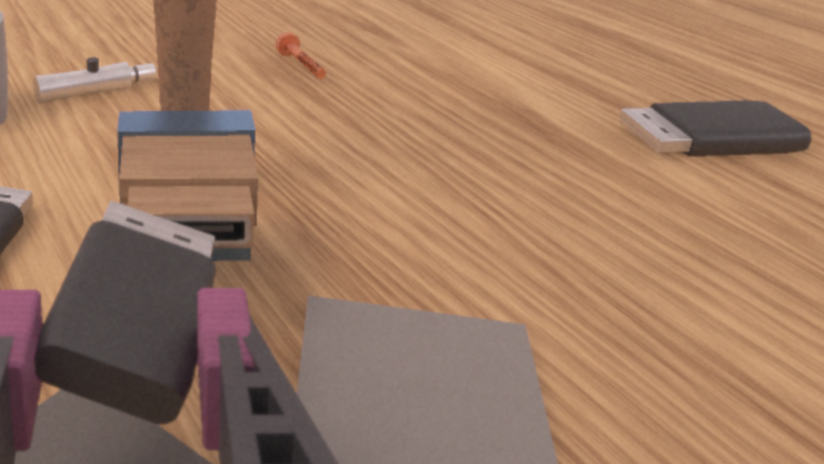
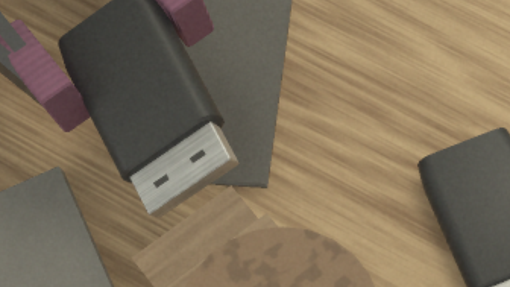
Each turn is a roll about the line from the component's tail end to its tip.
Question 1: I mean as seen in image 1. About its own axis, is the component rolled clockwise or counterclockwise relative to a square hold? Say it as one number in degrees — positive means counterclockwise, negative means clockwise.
-16
